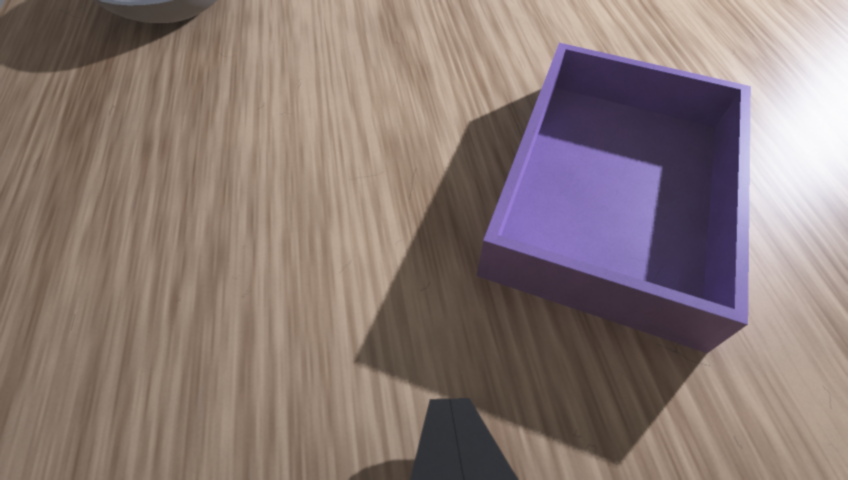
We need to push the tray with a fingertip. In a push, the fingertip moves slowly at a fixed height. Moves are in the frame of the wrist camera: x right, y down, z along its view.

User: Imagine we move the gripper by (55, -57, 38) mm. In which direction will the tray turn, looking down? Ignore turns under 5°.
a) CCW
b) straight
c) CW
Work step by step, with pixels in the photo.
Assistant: The push goes from (449, 407) to (585, 228).
In the photo, it goes mostly up.
The center of mass is at (618, 181).
The push's line passes through the center of mass.
Pushing up, through the center of mass, slides it with almost no turn.
Answer: b

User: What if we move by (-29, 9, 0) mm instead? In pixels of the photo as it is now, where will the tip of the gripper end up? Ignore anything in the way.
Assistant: (357, 436)

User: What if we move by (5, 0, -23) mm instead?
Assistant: (471, 437)

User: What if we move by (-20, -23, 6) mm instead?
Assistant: (386, 330)
